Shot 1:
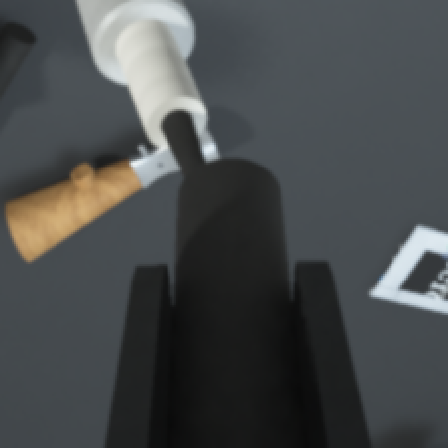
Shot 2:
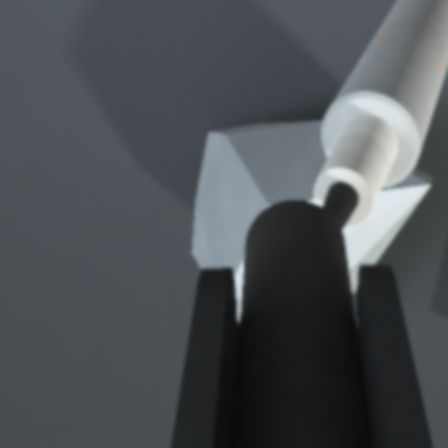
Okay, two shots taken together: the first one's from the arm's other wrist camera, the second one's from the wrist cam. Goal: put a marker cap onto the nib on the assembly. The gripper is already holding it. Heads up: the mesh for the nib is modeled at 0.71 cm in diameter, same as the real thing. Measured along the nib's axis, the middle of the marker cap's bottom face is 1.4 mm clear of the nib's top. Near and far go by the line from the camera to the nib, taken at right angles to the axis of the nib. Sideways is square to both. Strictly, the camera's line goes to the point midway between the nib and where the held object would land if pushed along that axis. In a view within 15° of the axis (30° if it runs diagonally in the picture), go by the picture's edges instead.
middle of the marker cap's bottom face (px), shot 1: (229, 197)
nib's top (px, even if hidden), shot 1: (202, 189)
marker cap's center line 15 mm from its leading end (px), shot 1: (234, 337)
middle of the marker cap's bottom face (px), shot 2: (295, 245)
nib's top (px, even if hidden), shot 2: (321, 243)
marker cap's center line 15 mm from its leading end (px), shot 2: (298, 351)
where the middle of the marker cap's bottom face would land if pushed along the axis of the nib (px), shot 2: (299, 237)
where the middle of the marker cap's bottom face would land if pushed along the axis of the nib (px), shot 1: (225, 186)
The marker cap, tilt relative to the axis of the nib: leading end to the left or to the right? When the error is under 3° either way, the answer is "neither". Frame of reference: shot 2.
left
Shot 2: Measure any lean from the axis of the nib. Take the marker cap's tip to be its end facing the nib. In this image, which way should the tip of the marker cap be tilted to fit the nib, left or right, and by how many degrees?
Right, 15 degrees
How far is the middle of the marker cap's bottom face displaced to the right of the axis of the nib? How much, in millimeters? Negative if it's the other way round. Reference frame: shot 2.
-2.1
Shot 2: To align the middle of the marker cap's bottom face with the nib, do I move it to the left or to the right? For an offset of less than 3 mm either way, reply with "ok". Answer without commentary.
ok
